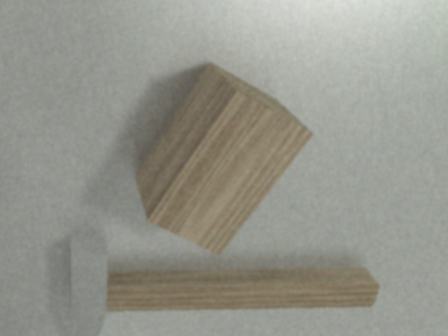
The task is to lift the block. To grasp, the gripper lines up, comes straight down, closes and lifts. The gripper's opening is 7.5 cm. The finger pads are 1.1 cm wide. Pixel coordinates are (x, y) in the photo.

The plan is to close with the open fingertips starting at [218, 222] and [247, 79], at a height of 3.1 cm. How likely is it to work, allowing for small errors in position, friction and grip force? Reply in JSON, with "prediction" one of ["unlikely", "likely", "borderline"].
{"prediction": "unlikely"}
